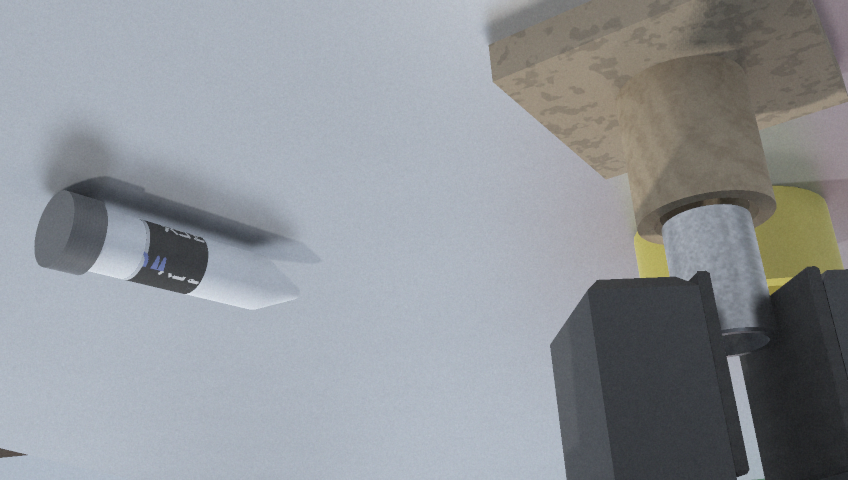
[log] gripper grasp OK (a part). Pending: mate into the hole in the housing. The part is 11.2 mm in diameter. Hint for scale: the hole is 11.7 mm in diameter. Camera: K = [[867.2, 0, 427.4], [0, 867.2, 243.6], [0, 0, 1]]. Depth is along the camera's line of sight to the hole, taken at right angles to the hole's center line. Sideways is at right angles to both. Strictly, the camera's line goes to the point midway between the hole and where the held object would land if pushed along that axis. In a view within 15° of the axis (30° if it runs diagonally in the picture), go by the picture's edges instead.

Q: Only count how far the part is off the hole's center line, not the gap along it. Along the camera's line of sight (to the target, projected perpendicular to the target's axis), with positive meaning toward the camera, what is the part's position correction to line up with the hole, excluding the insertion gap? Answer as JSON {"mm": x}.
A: {"mm": -3.8}
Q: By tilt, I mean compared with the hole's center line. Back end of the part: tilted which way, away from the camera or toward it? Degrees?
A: Toward the camera, 2.7°
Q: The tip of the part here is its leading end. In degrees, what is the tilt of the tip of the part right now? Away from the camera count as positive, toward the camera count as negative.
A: +2.7°
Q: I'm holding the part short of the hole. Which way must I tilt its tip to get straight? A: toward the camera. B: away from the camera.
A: A
